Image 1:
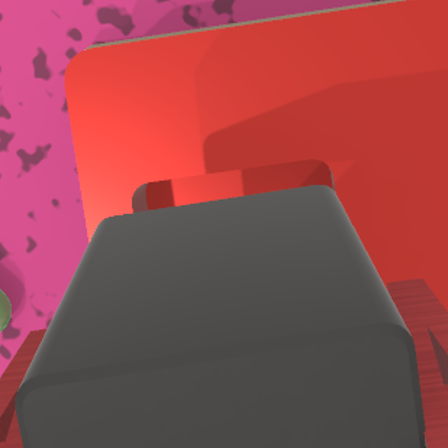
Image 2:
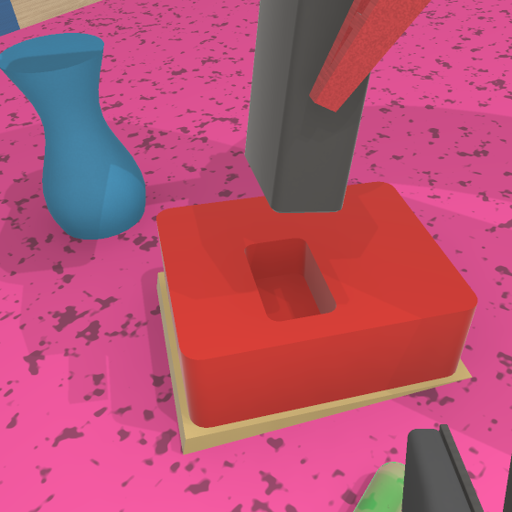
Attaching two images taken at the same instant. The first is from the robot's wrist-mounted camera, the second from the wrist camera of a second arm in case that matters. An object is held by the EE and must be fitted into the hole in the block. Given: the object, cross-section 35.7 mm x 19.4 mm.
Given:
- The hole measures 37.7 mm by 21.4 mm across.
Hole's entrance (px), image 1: (237, 227)
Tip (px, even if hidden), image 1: (224, 262)
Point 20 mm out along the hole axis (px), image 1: (229, 246)
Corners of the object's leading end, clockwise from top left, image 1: (99, 221), (330, 186), (345, 301), (120, 335)
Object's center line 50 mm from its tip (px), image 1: (227, 425)
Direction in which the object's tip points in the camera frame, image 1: [-0.03, -0.17, 0.98]
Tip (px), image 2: (290, 182)
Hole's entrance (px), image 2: (288, 276)
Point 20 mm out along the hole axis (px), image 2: (289, 224)
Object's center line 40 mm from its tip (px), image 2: (312, 31)
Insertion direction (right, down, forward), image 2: [-0.03, 0.76, 0.65]
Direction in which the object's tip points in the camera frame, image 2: [-0.14, 0.81, 0.56]
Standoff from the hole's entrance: 34.2 mm
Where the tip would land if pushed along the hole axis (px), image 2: (287, 275)
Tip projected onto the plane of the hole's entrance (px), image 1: (238, 227)
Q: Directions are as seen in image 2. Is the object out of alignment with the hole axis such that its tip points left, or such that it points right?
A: Left
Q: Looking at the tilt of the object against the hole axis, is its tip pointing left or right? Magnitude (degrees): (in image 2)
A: Left, 6.3 degrees
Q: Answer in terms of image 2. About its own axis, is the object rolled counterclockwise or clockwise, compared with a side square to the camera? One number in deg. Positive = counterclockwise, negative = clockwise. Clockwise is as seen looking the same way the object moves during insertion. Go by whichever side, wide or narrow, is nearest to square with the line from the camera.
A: 19.7
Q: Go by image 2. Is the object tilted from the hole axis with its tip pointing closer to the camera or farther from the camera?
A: Closer
